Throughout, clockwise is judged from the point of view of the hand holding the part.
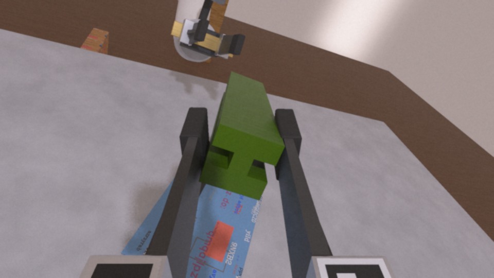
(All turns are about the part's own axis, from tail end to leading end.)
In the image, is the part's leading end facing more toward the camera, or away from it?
Away
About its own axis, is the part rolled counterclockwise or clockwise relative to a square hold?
Clockwise
